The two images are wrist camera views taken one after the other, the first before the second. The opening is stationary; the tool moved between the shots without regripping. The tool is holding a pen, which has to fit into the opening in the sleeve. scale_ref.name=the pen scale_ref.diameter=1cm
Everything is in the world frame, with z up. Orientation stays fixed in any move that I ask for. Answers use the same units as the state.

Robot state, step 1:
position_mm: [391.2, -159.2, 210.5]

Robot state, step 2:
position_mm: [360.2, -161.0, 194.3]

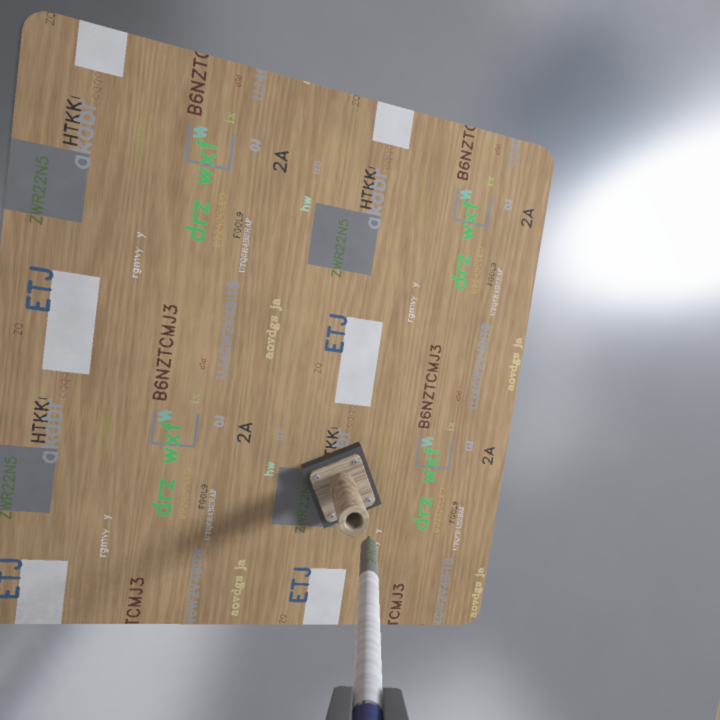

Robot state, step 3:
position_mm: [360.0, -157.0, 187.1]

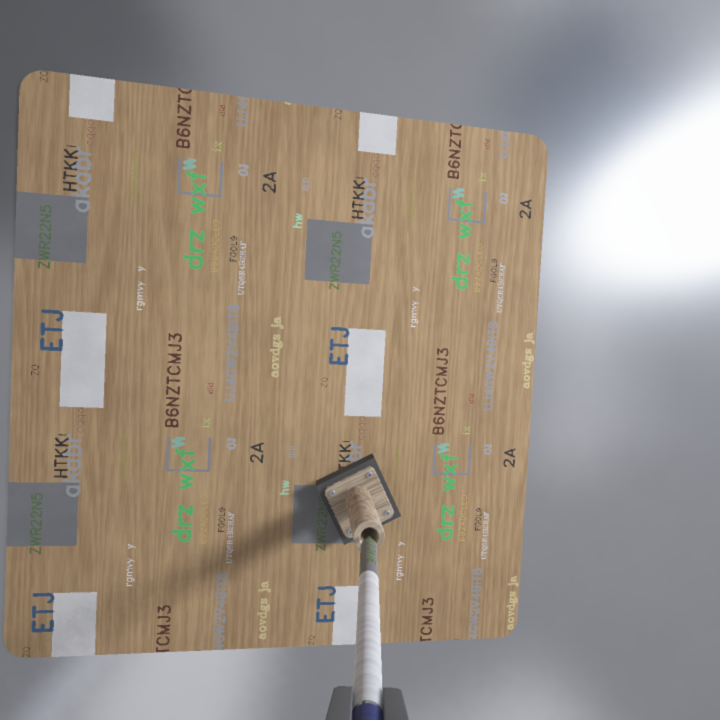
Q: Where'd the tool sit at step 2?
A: [360.2, -161.0, 194.3]
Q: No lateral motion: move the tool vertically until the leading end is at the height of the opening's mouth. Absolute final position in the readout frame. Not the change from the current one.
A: [360.0, -157.0, 185.3]
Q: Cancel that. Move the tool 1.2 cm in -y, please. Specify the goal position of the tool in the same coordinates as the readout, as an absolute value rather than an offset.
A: [360.0, -169.0, 187.1]
